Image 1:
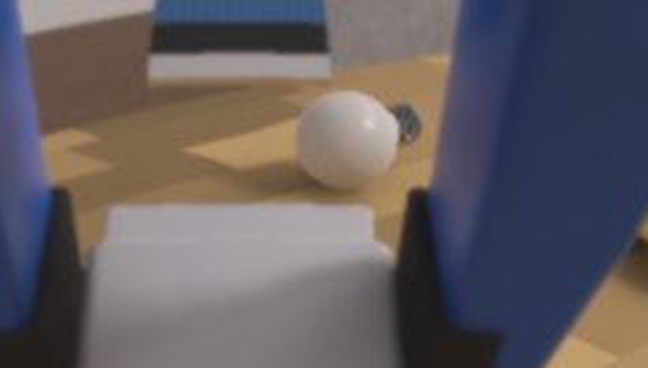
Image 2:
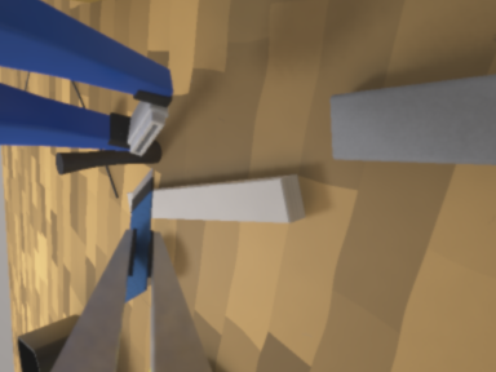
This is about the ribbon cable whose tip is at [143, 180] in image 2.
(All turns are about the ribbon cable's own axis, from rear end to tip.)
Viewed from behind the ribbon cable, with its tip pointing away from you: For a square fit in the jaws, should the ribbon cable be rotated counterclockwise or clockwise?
Counterclockwise
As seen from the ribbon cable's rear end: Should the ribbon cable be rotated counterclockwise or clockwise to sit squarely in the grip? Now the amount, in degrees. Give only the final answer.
21° counterclockwise
